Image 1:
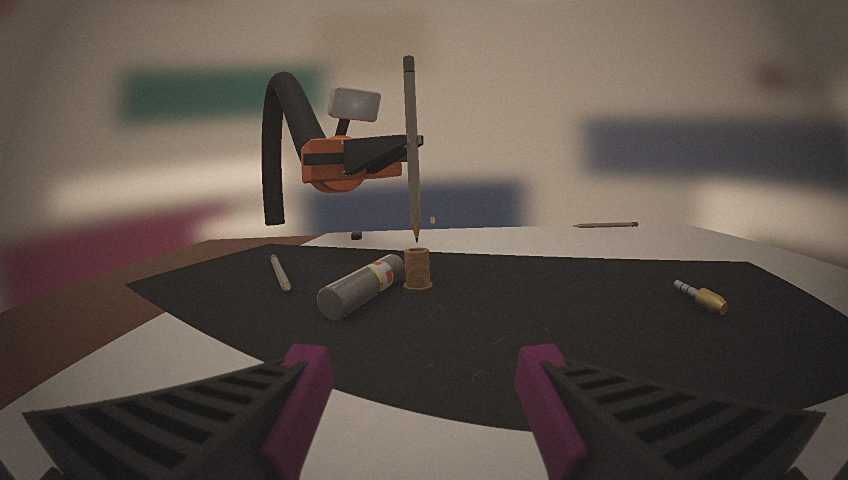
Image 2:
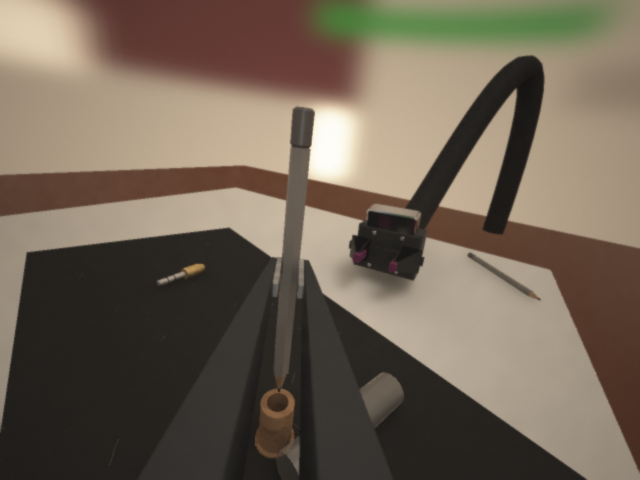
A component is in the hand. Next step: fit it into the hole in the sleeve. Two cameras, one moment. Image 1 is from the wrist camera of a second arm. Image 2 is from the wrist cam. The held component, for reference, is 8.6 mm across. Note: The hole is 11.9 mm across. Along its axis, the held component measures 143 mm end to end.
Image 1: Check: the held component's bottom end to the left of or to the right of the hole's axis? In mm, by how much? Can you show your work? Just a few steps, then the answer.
Lower end at [416, 242], hole at [416, 249]
Gap along the axis ≈ 5.8 mm
Pushed straight in, it lands at [417, 250]
Its miss has a component of 0.8 px right
Scale that way ≈ 1.32 px/mm
Offset = 0.8 / 1.32 = 0.6 mm
So: right, 0.6 mm
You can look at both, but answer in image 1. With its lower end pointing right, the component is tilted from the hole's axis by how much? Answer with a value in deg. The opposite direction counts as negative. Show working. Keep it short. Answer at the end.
Lower end at [416, 242]
50 mm back along its center line: [413, 175]
If it were straight, that would be at [413, 175]
The difference has a component of 0.3 px left
At about 1.37 px/mm, that's 0.3 / 1.37 = 0.2 mm
Its top leans asin(0.2 / 50) = 0° that way
So: 0
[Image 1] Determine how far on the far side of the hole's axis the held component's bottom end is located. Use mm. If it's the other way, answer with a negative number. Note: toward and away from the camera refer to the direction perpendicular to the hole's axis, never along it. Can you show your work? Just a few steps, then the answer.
Image 1: lower end at [416, 242], hole at [416, 249]
Image 2: lower end at [278, 391], hole at [277, 402]
Let g be the gap along the axis, d the offset away from image 1's camera, and s the offset to the right in image 1
s ≈ 0.6 mm
In image 1 it looks 5.4 mm out along the axis: 0.98 g + 0.21 d = 5.4
In image 2 it looks 4.9 mm out along the axis: 0.64 g - 0.67 d + 0.38 s = 4.9
Solving: g = 5.8 mm, d = -1.4 mm
So: -1.4
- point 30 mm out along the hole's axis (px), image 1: [414, 210]
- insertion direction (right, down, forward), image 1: [0.04, 0.98, 0.18]
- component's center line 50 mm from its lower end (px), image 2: [285, 315]
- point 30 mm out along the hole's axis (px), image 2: [281, 359]
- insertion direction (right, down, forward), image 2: [-0.11, 0.93, 0.34]
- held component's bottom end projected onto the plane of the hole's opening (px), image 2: [278, 399]
